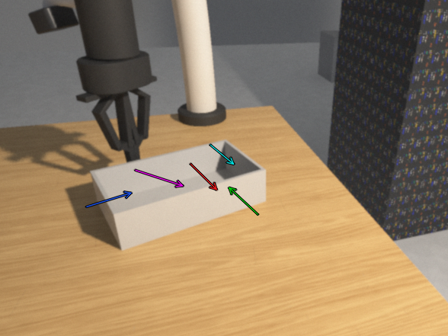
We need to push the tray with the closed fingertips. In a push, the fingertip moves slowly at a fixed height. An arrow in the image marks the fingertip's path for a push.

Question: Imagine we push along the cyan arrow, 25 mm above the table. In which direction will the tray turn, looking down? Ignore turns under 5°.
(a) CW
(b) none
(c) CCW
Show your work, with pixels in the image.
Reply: The push goes from [210, 144] to [233, 163].
In the image, it goes mostly right.
The center of mass is at [182, 191]. Projected to the push's height, it's at [181, 185].
The push's line passes above the center of mass.
Pushing right, above the center of mass, turns it clockwise.
Answer: a
